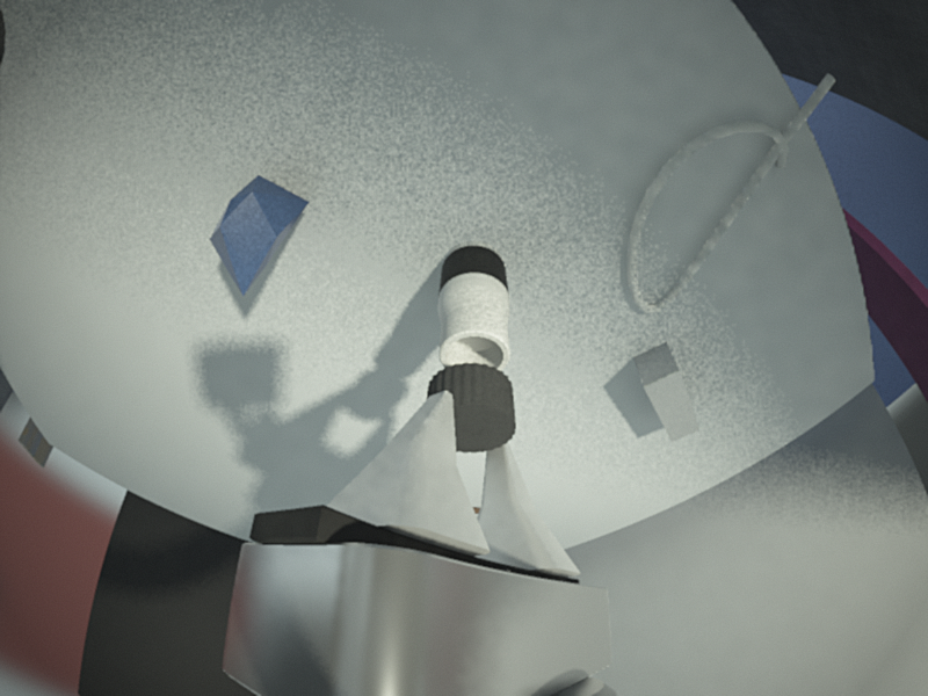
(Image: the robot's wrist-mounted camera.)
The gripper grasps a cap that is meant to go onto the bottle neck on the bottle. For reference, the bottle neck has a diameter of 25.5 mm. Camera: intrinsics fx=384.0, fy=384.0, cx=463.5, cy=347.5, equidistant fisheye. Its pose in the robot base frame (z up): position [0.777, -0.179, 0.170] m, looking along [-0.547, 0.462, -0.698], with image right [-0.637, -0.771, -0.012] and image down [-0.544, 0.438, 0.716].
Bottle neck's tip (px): x=474, y=357
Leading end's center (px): x=470, y=390
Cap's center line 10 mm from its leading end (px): x=470, y=414
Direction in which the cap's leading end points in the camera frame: [0.01, -0.71, 0.70]

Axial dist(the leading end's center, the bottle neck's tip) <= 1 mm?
No
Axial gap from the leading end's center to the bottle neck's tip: 10.2 mm
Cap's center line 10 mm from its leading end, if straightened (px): x=470, y=414
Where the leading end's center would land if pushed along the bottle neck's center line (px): x=470, y=369

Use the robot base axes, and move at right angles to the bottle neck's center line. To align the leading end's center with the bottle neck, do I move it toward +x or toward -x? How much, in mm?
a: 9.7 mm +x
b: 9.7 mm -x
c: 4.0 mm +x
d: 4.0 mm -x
c

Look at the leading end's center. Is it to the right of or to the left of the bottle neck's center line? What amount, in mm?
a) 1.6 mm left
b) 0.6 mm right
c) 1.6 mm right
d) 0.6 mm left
a

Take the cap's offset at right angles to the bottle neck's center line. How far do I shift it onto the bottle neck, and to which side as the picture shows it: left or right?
1.6 mm to the right

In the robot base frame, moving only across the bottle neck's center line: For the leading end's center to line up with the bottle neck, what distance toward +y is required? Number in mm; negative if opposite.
-5.2

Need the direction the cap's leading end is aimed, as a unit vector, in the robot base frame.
[0.00, 0.00, -1.00]

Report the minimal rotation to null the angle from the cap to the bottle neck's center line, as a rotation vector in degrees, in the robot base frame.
[0, 0, 0]

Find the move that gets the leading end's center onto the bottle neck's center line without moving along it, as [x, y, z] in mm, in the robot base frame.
[4.0, -5.2, 0.0]

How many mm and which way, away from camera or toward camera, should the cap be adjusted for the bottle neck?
6.4 mm toward the camera.
